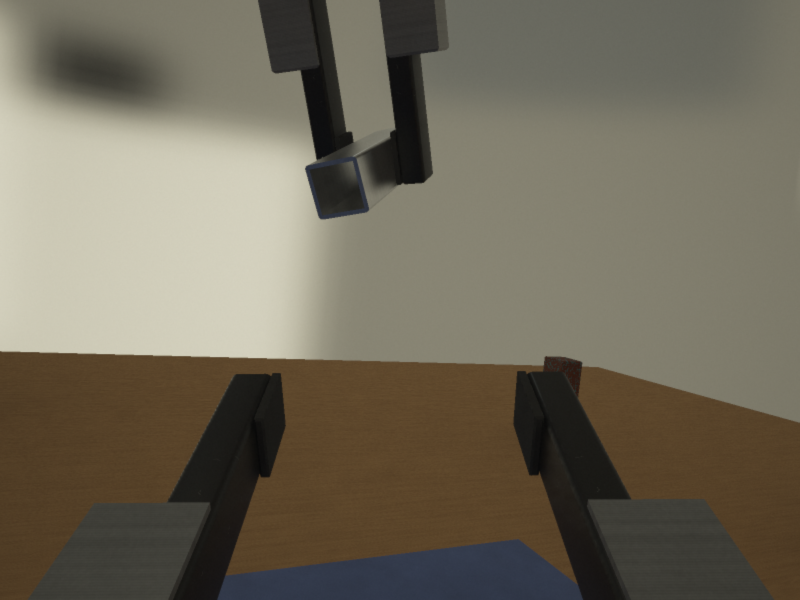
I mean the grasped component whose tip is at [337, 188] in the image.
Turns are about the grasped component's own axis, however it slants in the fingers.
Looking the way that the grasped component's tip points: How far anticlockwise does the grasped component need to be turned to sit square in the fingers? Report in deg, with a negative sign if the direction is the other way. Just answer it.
5.9
